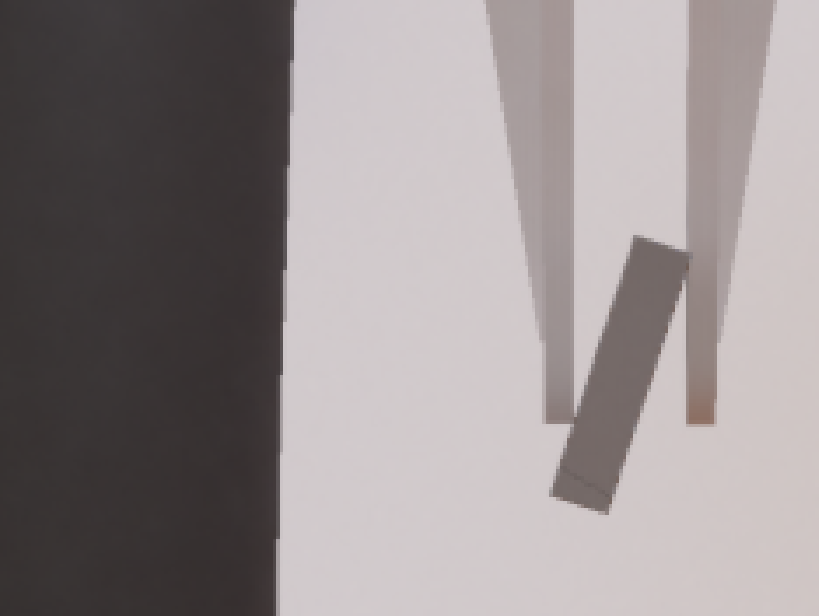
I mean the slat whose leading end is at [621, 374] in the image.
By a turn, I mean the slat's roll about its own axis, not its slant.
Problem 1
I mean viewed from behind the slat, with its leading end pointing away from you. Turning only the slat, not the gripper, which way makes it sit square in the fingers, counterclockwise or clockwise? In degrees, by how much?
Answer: 18 degrees clockwise

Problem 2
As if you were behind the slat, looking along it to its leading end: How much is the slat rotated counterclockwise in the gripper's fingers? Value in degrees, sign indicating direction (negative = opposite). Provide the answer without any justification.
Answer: 18

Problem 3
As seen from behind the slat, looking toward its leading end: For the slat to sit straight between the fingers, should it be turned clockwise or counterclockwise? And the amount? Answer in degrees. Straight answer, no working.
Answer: 18 degrees clockwise

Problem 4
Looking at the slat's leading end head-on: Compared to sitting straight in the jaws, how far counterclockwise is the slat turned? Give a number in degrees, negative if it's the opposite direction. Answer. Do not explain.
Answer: -18
